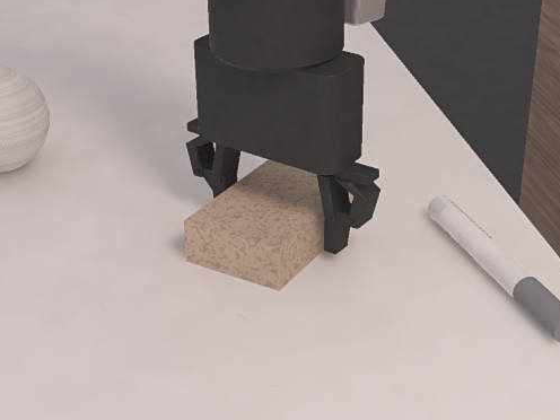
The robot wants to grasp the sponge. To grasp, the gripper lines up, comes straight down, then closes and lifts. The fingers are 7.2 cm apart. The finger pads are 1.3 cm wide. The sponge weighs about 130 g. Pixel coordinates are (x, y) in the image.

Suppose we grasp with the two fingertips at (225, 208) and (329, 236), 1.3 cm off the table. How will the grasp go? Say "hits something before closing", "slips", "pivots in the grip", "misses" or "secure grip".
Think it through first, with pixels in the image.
Way in: clear.
The fingers overlap it by 1.4 cm from their tips.
Width at the pads: 6.2 cm
Once gripped, the pads press on it head-on.
Weight: about 130 g
Center of mass: (275, 218), 0.3 cm horizontally from the middle of where it's gripped
The pads can hold that.
Answer: secure grip
